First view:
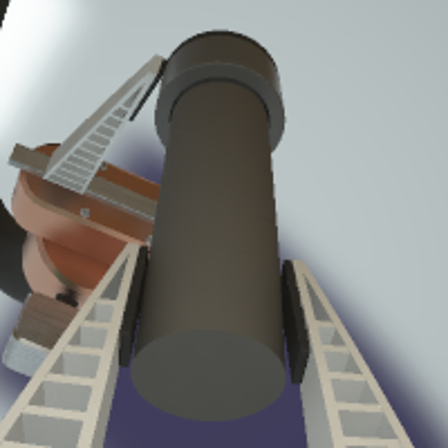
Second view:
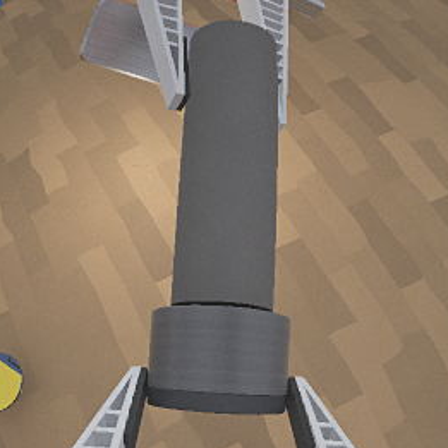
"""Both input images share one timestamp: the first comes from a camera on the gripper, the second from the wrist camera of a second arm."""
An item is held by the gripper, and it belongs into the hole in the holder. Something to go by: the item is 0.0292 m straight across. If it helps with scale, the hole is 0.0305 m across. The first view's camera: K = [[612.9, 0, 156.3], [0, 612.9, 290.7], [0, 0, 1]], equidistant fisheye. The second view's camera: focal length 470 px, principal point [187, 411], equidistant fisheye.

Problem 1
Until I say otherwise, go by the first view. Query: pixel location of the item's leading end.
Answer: [219, 124]
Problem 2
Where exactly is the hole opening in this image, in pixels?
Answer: [219, 121]
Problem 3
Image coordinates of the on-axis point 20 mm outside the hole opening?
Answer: [218, 157]
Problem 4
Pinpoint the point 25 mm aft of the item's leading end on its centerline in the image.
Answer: [217, 171]
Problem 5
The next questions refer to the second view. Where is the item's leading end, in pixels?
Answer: [221, 309]
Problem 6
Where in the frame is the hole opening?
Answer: [221, 315]
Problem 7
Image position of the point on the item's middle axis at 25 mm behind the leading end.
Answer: [226, 225]
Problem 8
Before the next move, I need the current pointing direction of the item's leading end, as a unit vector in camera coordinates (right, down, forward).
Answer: [-0.06, 0.99, 0.09]
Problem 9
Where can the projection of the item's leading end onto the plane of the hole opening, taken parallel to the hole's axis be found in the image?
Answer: [221, 315]
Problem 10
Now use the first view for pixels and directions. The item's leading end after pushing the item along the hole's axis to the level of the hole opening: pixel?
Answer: [219, 121]
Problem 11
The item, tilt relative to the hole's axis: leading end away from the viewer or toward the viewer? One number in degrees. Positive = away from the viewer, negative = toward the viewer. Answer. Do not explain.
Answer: 0
